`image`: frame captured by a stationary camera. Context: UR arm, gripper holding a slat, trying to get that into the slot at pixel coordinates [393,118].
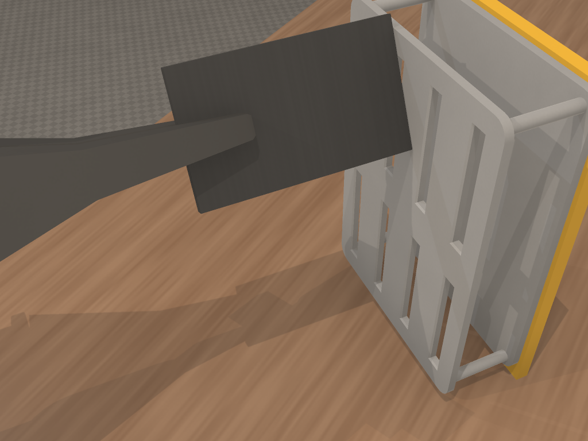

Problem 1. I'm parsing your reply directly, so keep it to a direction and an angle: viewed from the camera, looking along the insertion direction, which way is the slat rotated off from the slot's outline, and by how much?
counterclockwise 27°
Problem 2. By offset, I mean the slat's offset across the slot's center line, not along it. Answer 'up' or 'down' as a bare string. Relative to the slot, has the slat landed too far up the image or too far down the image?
up
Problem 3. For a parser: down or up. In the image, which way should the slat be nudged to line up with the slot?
down
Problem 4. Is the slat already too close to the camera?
Yes
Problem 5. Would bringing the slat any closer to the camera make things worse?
Yes
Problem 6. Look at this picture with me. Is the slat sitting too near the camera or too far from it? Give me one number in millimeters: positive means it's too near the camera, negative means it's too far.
+12.1 mm
